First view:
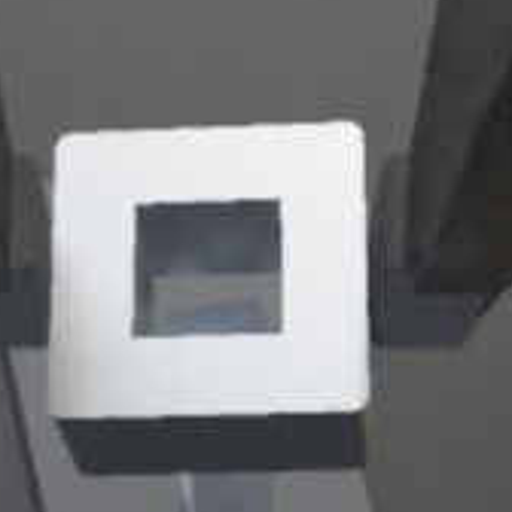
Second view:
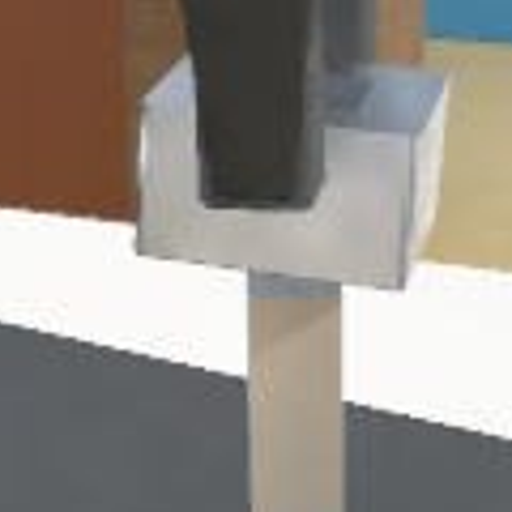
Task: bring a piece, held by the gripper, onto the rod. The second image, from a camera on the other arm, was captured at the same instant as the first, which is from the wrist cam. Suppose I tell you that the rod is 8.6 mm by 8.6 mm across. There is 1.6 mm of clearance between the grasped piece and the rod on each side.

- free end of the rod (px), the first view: [221, 350]
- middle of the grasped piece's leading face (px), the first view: [222, 338]
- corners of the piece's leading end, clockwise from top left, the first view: [83, 213], [363, 203], [370, 470], [75, 478]
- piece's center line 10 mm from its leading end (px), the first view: [212, 289]
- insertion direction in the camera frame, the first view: [0.01, 0.28, 0.96]
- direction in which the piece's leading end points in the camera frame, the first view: [0.09, 0.35, 0.93]
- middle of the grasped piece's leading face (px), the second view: [289, 234]
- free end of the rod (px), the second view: [293, 278]
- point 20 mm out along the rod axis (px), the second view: [292, 72]
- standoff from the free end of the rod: 4.4 mm
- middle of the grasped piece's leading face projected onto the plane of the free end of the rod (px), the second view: [289, 278]
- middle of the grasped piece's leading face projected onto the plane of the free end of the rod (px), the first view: [222, 354]

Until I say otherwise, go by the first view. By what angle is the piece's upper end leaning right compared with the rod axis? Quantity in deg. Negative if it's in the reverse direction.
-4

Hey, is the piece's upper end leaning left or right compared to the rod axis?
left

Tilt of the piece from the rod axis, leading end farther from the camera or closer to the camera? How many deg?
5° closer

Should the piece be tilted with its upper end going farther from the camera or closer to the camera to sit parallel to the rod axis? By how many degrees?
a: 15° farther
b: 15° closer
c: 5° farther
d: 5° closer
d

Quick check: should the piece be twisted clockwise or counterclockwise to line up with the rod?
counterclockwise

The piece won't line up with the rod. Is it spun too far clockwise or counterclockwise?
It's spun 13° too far clockwise.
